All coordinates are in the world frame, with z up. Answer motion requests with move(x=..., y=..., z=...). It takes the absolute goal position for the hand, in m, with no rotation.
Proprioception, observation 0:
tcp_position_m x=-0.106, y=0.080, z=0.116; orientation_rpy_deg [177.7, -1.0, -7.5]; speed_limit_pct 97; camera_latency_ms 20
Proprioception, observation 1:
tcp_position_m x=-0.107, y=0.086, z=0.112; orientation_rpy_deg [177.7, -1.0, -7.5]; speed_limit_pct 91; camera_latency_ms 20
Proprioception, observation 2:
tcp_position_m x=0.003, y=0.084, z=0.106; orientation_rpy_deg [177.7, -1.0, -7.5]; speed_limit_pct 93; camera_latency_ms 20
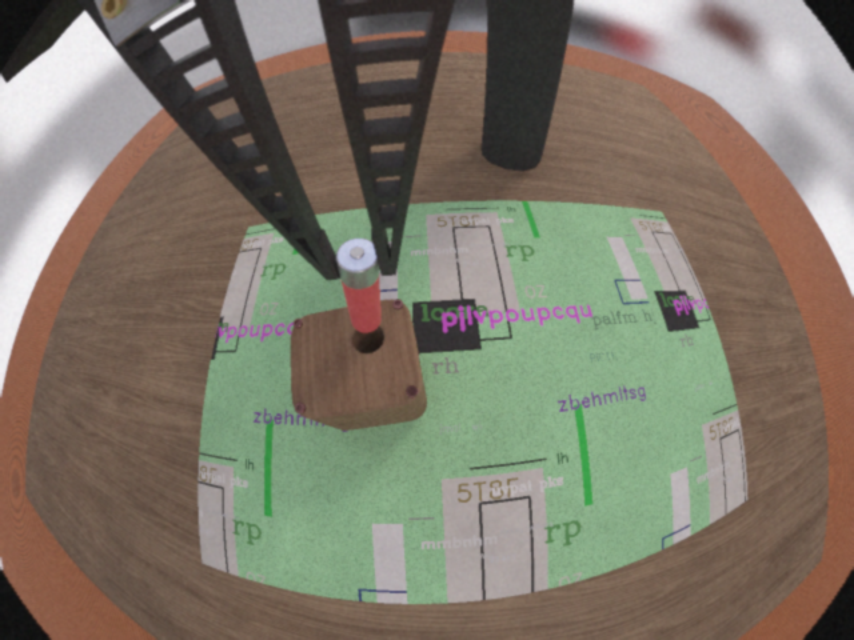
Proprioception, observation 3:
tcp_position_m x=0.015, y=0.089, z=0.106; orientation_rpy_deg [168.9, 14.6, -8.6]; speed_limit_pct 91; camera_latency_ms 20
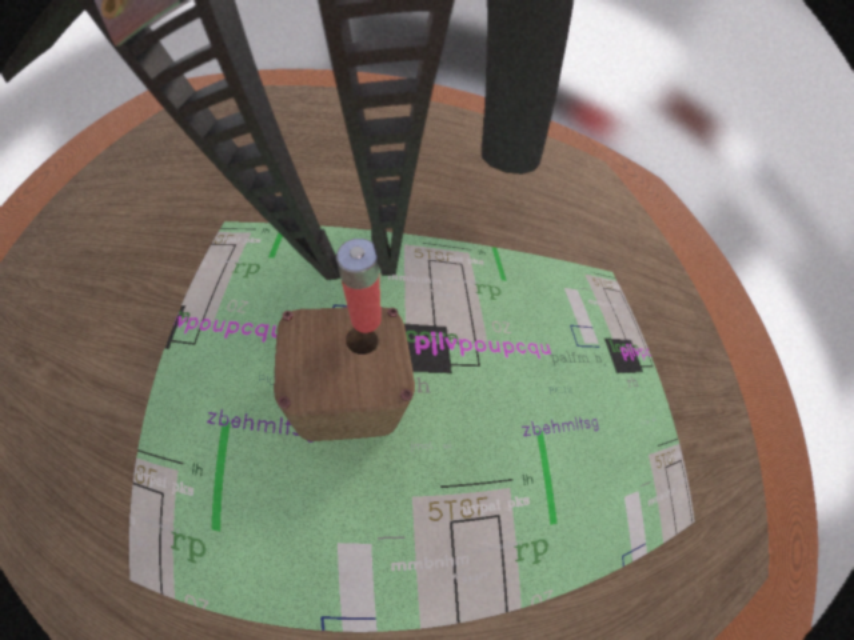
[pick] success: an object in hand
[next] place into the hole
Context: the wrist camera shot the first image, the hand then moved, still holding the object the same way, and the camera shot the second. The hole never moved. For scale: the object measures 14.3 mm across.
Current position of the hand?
x=0.015, y=0.089, z=0.106

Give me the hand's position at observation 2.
x=0.003, y=0.084, z=0.106

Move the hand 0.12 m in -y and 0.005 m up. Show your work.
Now at x=0.015, y=0.089, z=0.106
Move by x=0.000, y=-0.120, z=0.005
x: 0.015 + 0.000 = 0.015
y: 0.089 - 0.120 = -0.031
z: 0.106 + 0.005 = 0.111
Answer: move(x=0.015, y=-0.031, z=0.111)
